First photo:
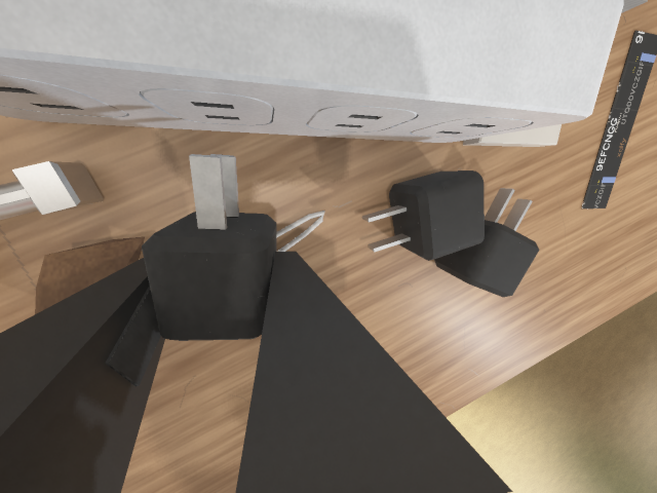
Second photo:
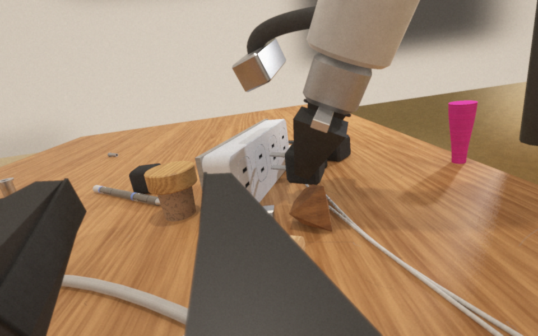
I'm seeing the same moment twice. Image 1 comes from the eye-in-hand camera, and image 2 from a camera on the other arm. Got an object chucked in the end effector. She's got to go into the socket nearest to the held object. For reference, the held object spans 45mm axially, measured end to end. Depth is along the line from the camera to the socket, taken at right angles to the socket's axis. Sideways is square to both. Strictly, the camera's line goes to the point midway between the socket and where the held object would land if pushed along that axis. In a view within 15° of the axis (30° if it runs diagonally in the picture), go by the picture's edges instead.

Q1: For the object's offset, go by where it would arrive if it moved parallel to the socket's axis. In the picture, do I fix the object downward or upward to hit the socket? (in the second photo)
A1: Fix it downward in the picture.

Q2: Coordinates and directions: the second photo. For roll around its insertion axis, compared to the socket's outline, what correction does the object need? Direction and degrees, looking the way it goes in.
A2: Clockwise 8°

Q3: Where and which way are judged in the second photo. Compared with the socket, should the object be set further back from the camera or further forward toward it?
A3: Further back

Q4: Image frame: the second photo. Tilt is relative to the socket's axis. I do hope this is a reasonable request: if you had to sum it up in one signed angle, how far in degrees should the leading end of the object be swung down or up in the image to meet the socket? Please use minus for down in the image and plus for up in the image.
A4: -5°

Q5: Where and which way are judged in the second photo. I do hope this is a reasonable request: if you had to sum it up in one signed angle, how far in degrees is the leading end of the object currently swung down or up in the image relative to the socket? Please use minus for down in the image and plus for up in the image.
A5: +5°
